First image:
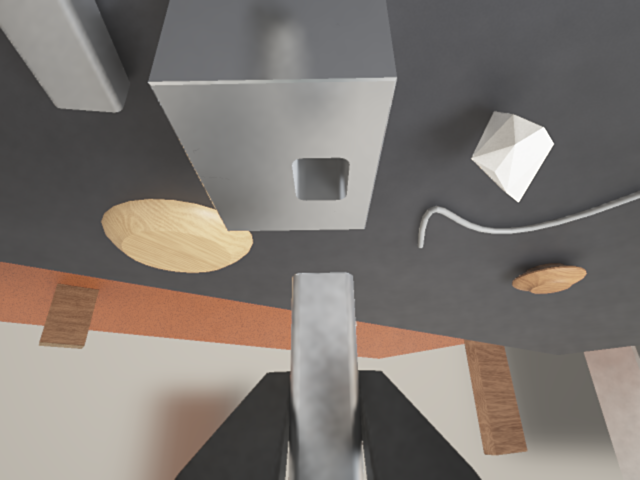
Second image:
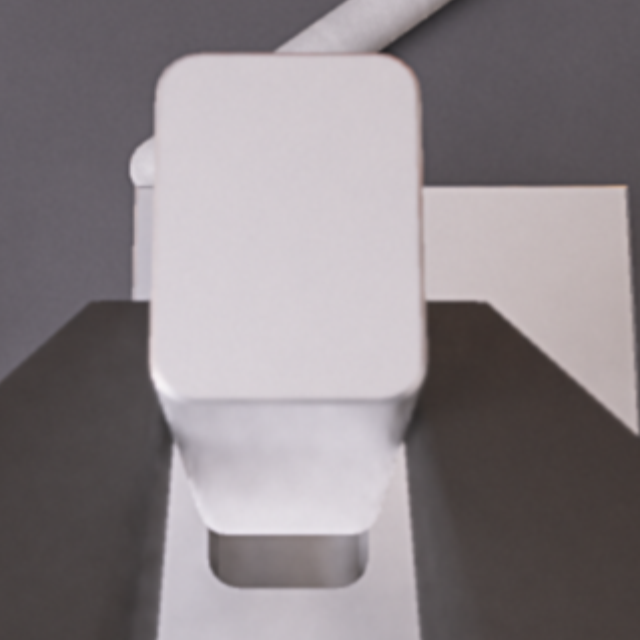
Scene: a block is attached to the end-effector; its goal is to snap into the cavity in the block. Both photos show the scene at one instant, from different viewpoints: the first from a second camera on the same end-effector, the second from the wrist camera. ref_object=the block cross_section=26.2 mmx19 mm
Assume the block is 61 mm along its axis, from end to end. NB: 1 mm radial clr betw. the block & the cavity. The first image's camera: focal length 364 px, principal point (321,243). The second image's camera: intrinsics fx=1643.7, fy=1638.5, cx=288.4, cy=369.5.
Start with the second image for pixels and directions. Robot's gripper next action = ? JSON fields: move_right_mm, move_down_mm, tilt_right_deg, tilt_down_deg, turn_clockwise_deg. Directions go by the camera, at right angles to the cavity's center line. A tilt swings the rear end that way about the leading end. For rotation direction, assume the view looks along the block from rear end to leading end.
{"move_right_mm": -0.1, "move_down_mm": -0.2, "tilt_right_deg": 0, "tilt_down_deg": 0, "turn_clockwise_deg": 0}
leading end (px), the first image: (322,286)
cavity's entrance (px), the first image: (321,181)
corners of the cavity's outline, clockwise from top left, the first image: (291,158), (350,157), (346,200), (296,200)
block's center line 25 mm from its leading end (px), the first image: (324,363)
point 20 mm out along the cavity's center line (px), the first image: (322,226)
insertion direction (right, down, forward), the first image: [-0.01, -0.90, 0.43]
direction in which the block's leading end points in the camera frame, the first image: [-0.02, -0.91, 0.42]
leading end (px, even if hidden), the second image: (289,412)
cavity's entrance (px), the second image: (288,481)
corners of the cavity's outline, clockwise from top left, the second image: (209,377), (367,377), (369,588), (207,588)
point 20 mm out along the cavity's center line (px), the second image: (288,451)
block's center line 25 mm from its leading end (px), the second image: (289,351)
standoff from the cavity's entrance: 42.7 mm
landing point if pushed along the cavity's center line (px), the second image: (289,482)
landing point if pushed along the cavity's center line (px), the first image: (320,180)
